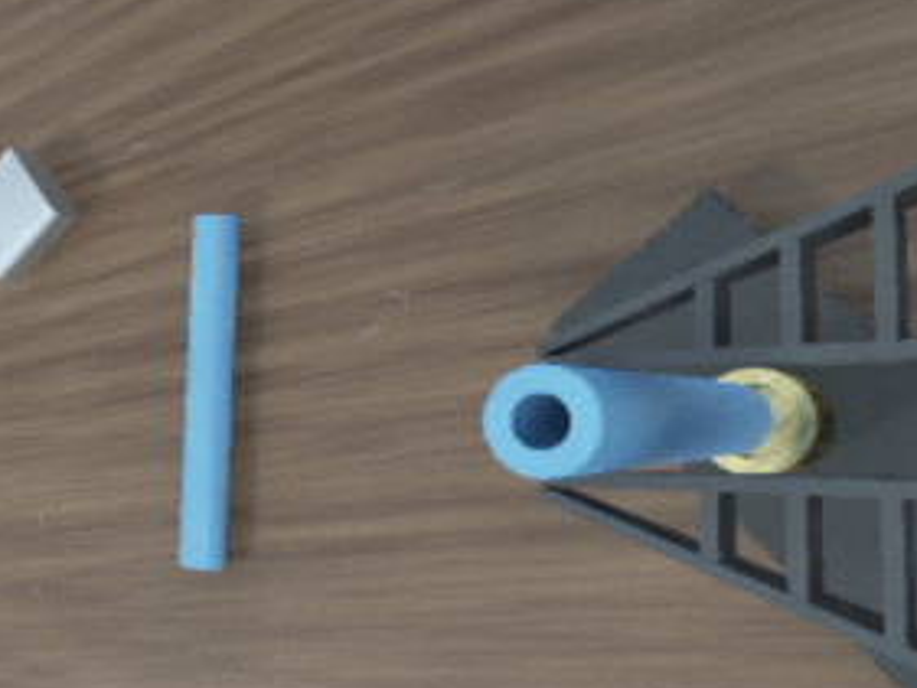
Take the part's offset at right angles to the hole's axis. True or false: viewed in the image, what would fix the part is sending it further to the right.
False

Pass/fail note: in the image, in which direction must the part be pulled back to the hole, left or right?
Left

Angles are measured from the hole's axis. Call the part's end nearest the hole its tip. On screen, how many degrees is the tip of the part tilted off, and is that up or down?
2°, up

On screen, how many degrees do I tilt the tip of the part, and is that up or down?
2°, down

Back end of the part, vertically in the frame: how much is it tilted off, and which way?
2°, down
